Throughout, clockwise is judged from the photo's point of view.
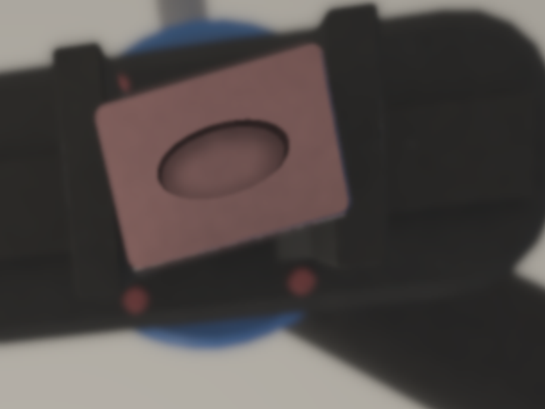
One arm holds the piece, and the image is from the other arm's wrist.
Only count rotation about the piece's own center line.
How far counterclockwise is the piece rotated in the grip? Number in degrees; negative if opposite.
8
